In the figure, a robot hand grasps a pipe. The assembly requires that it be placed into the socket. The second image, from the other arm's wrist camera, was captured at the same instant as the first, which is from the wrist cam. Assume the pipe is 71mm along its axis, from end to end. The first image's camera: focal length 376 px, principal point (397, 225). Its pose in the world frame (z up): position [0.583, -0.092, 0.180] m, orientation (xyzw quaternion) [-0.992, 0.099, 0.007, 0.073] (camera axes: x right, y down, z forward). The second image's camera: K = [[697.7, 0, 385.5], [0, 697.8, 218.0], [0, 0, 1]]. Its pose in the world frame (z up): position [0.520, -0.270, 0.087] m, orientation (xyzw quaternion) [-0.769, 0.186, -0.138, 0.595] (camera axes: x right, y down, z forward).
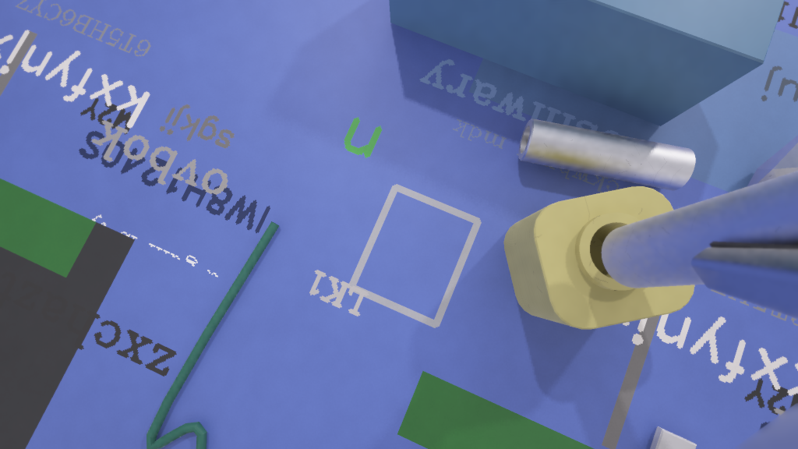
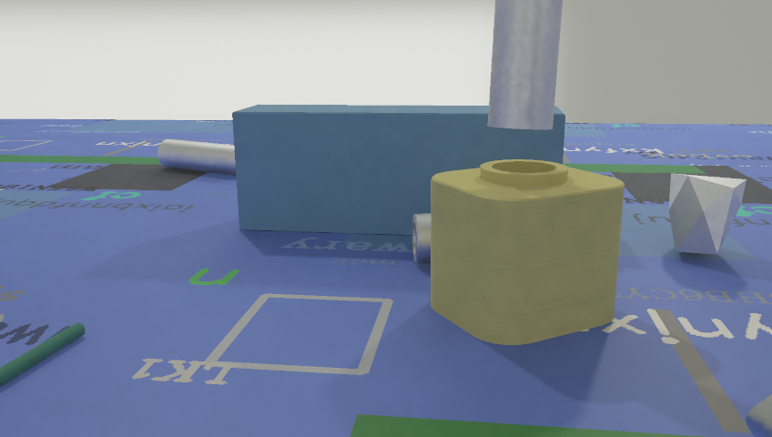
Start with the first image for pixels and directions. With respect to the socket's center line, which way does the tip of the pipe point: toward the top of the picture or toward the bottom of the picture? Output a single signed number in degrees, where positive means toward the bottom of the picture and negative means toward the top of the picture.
3
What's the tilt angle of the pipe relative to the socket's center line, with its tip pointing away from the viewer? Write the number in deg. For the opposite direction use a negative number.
-4
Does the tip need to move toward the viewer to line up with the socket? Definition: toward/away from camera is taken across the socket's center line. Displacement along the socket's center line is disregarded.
no
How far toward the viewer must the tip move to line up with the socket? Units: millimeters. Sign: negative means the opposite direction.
-3.5
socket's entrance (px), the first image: (619, 250)
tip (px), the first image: (632, 256)
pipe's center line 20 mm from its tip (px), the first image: (681, 247)
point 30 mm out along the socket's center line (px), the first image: (681, 242)
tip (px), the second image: (519, 127)
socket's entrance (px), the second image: (523, 166)
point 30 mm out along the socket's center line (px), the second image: (527, 69)
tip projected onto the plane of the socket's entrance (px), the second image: (518, 168)
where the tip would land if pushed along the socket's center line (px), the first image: (610, 258)
